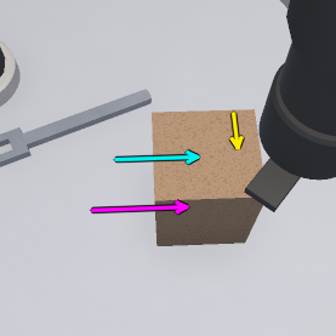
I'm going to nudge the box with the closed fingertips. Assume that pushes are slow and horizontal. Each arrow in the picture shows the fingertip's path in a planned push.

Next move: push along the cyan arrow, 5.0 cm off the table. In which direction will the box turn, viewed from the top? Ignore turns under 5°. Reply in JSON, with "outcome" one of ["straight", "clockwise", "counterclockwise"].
{"outcome": "clockwise"}
